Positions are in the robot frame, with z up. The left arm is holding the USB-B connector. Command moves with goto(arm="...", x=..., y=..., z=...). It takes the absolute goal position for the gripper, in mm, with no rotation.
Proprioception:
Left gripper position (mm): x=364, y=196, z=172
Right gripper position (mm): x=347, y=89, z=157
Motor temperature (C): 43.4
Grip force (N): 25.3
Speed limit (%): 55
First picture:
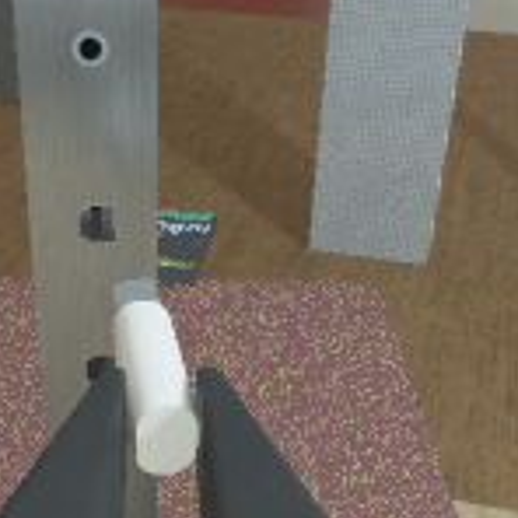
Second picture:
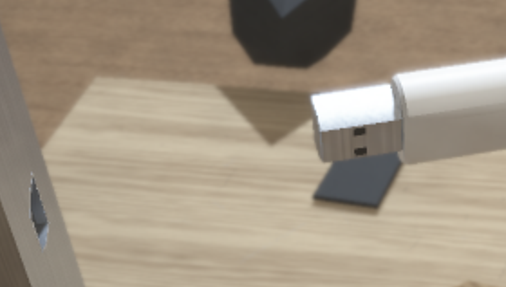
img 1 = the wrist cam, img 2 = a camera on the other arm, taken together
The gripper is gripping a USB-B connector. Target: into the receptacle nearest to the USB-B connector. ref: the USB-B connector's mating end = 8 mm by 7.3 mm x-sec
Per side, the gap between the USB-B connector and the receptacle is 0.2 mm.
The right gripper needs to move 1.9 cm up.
goto(arm="right", x=347, y=89, z=176)
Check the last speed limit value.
55%
